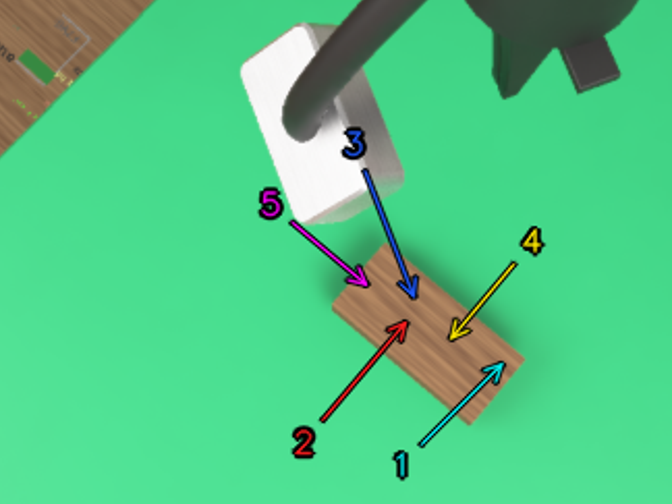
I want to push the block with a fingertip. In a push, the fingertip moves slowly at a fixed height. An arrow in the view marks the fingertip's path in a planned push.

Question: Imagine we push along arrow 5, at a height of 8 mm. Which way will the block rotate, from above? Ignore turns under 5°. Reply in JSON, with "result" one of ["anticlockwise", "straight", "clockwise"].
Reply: {"result": "straight"}
